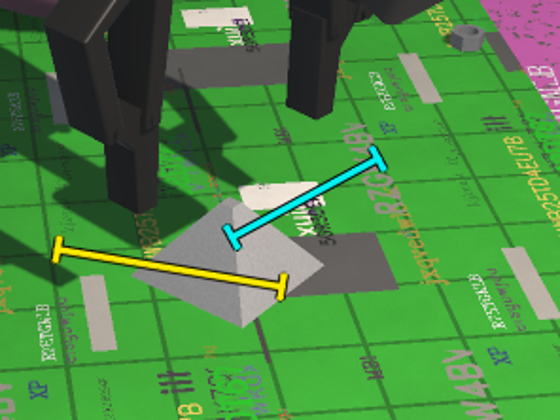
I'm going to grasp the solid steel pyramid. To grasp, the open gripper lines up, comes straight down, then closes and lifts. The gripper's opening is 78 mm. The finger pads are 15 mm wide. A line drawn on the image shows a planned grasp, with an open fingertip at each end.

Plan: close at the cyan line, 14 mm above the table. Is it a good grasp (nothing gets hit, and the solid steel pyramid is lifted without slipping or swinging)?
No.
